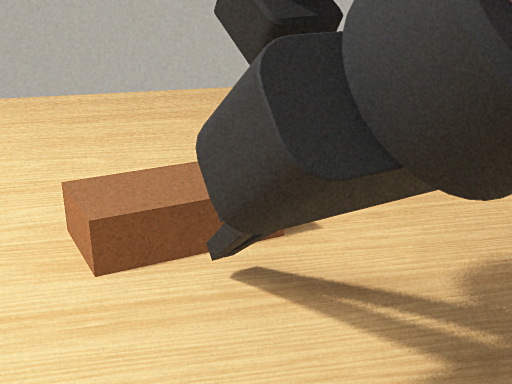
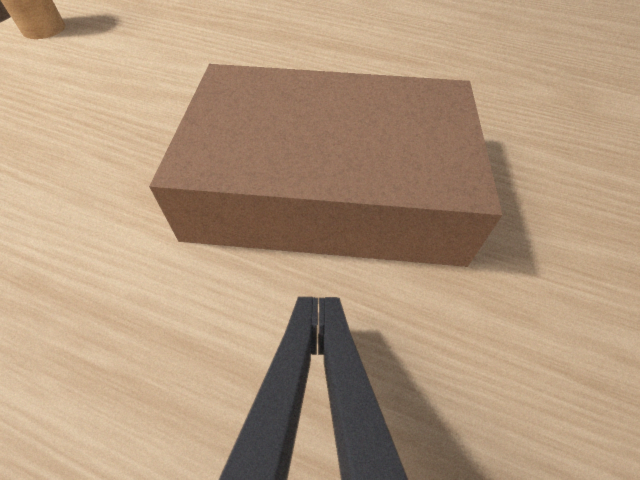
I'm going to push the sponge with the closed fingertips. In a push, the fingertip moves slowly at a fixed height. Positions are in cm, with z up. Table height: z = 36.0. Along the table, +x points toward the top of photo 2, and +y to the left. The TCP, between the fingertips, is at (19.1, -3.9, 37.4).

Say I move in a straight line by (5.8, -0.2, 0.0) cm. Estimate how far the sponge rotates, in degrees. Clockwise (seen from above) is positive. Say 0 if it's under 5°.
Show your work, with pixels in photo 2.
The push goes from (318, 311) to (324, 167).
In photo 2, it goes mostly up.
The center of mass is at (329, 158).
The push's line passes through the center of mass.
Pushing up, through the center of mass, slides it with almost no turn.
Answer: 0
